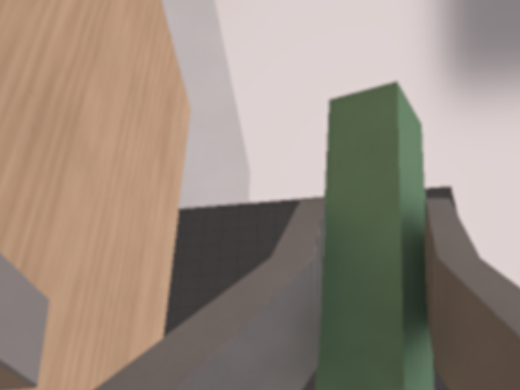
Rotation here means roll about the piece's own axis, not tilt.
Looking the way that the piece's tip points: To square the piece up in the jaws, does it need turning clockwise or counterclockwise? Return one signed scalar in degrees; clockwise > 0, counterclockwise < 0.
22.1

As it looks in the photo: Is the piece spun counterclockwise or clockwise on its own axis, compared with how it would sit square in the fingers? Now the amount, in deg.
22.1 degrees counterclockwise

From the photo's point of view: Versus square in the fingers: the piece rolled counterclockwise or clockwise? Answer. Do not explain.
counterclockwise

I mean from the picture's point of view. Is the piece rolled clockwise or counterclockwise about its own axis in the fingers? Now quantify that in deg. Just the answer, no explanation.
22.1 degrees counterclockwise
